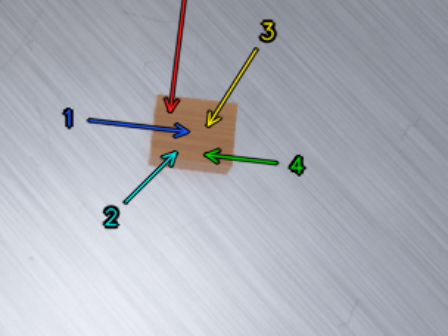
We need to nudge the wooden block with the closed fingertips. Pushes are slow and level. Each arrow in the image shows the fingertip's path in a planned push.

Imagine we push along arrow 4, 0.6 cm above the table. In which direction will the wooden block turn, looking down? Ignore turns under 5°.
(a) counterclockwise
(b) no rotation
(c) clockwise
c
